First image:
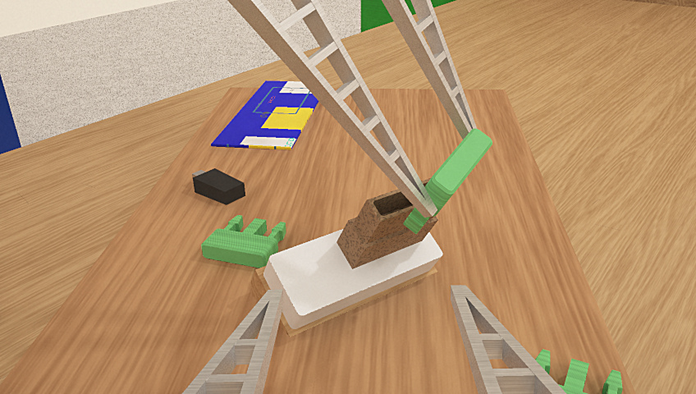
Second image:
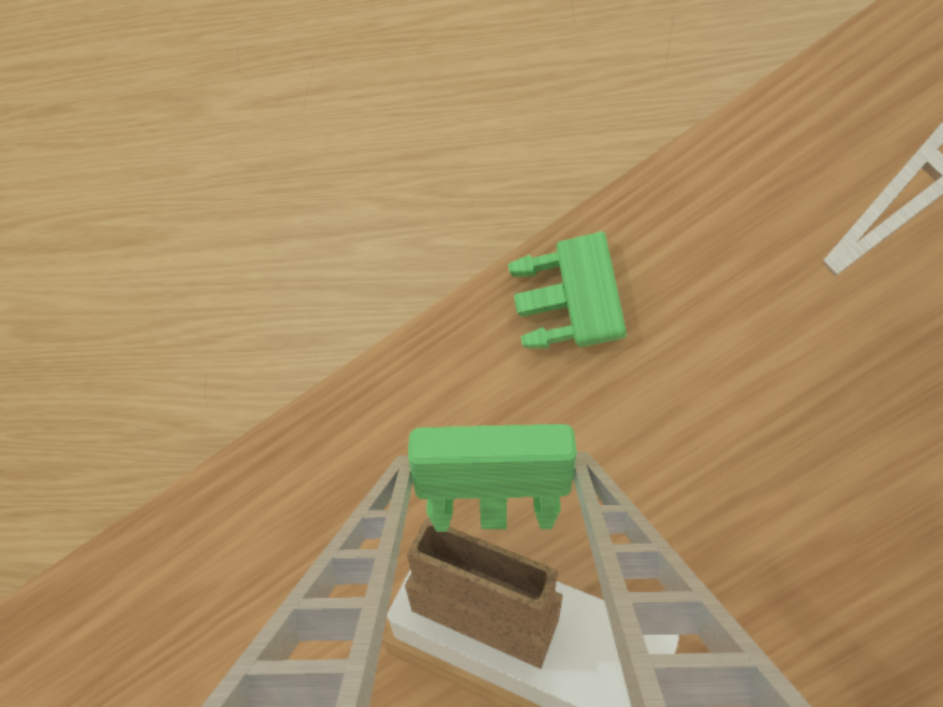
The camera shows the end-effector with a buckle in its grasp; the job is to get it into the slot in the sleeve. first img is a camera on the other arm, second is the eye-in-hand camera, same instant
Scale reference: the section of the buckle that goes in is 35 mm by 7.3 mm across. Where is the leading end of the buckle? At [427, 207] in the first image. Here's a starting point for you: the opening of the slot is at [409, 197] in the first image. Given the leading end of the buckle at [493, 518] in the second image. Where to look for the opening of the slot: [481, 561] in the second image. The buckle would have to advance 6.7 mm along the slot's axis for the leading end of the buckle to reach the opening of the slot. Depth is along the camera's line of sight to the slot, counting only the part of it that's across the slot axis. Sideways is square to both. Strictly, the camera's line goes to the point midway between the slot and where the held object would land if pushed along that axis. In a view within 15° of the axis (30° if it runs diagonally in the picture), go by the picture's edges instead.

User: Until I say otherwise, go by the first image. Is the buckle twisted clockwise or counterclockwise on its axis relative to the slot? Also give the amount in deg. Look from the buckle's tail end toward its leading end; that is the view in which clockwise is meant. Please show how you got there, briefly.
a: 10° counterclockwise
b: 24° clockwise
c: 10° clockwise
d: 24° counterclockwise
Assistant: Across its leading end, its midline runs from [420, 201] to [434, 212]
Matched to the slot, that would run from [423, 200] to [431, 213]
So it's rolled about 24° counterclockwise
Answer: d

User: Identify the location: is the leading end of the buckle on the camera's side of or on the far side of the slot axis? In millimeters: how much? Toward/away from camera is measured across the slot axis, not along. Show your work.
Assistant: The first image: leading end at [427, 207], slot at [409, 197]
The second image: leading end at [493, 518], slot at [481, 561]
Let g be the gap along the axis, d the offset away from the first image's camera, and s the offset to the right in the first image
s ≈ 9.0 mm
In the first image it looks 0.9 mm out along the axis: 0.65 g + 0.76 d - 0.02 s = 0.9
In the second image it looks 4.1 mm across the axis (right is positive): -1.0 d - 0.03 s = 4.1
Solving: g = 6.8 mm, d = -4.4 mm
Answer: Camera's side, 4.4 mm

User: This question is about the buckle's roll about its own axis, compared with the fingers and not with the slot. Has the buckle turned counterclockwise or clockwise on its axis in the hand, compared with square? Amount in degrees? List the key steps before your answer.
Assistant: Across its leading end, its midline runs from [420, 201] to [434, 212]
Square in the fingers, that would run from [420, 201] to [434, 212]
So it's rolled about 0°
Answer: 0°

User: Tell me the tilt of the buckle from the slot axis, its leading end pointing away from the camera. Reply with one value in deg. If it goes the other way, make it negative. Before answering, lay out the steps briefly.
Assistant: Leading end at [427, 207]
30 mm back along its center line: [457, 168]
If it were straight, that would be at [456, 167]
The difference has a component of 0.1 px towards the camera
At about 1.78 px/mm, that's 0.1 / 1.78 = 0.1 mm
Its tail end leans asin(0.1 / 30) = 0° that way
Answer: 0
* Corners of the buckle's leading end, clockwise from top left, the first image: [437, 181], [450, 191], [416, 234], [402, 223]
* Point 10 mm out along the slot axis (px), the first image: [417, 185]
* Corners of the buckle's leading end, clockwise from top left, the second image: [436, 507], [550, 504], [552, 529], [435, 531]
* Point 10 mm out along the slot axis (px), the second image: [480, 545]
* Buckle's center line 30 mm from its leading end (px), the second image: [492, 456]
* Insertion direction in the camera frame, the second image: [0.04, 0.65, 0.76]
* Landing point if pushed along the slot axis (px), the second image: [494, 529]
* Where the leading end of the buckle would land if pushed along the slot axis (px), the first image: [421, 215]

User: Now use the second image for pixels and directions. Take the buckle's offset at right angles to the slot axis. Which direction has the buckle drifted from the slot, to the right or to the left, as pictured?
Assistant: It has drifted to the right.
